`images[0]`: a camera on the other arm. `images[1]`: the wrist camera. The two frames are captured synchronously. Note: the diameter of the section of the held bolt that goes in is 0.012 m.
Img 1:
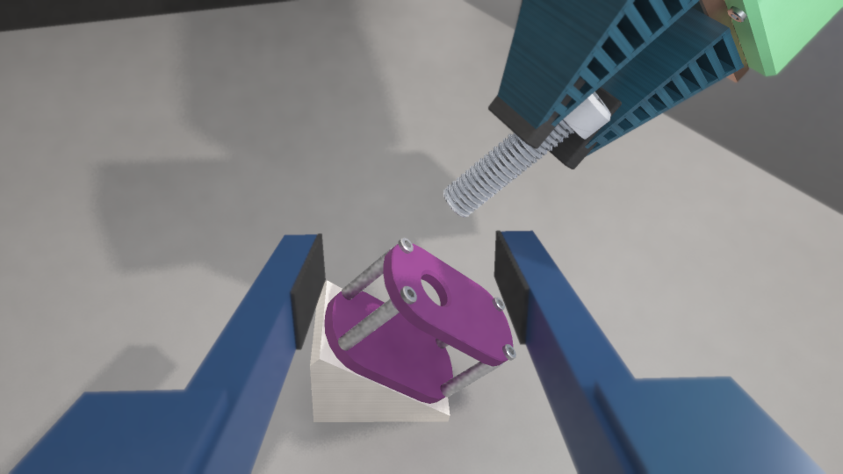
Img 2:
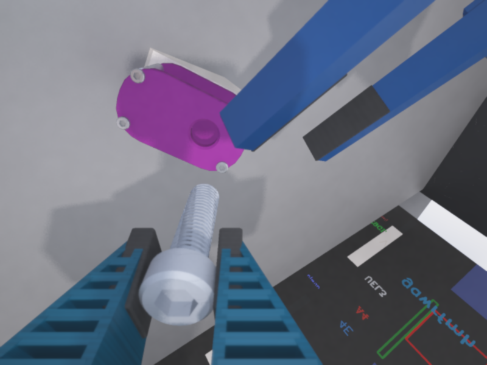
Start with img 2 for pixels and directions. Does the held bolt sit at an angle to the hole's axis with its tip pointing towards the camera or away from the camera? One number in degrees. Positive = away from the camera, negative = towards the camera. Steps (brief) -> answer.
Tip at [204, 195]
50 mm back along its center line: [178, 295]
If it were straight, that would be at [179, 295]
The difference has a component of 0.1 px away from the camera
At about 2.85 px/mm, that's 0.1 / 2.85 = 0.0 mm
Its rear end leans asin(0.0 / 50) = 0° that way
=> 0

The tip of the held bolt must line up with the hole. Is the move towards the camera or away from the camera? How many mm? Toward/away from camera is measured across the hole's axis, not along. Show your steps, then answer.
Img 2: tip at [204, 195], hole at [203, 134]
Img 1: tip at [455, 203], hole at [436, 288]
Let g be the gap along the axis, d the offset away from img 2's camera, and s the offset to the right in img 2
s ≈ 8.0 mm
In img 2 it looks 22.5 mm out along the axis: 0.33 g + 0.94 d - 0.09 s = 22.5
In img 1 it looks 21.0 mm out along the axis: 0.87 g + 0.33 d - 0.36 s = 21.0
Solving: g = 20.9 mm, d = 17.4 mm
=> Towards, 17.4 mm

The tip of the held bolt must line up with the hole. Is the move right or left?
Left
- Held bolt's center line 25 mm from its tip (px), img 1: [515, 154]
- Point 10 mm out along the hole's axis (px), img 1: [458, 272]
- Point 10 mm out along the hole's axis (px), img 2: [200, 142]
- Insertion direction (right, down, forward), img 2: [0.00, -0.45, 0.89]
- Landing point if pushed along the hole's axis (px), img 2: [210, 173]
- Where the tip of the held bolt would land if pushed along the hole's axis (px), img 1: [411, 239]

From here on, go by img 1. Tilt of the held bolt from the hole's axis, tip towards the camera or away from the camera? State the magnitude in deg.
0°
